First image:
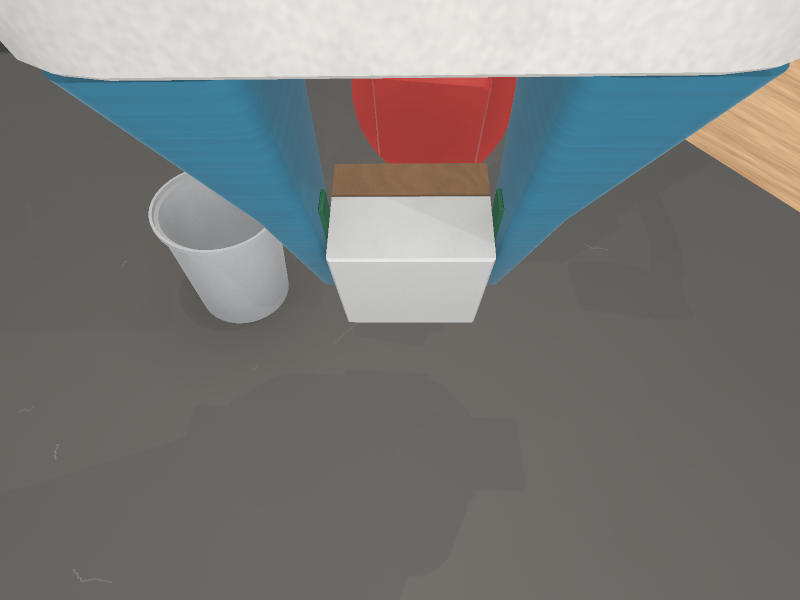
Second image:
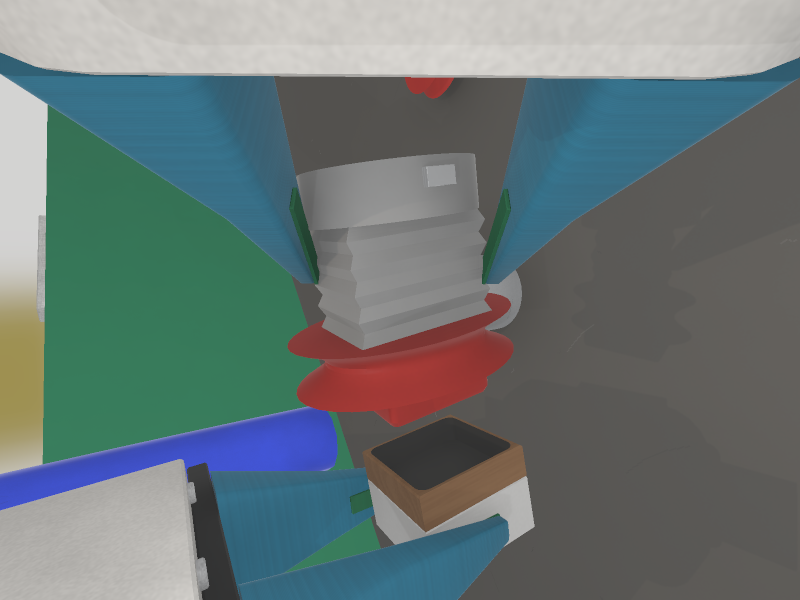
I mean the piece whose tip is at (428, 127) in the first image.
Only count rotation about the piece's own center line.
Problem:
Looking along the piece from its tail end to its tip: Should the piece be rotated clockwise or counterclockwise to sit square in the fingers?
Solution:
clockwise

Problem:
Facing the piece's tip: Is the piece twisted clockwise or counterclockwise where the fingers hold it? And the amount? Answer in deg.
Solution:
clockwise, 31 degrees
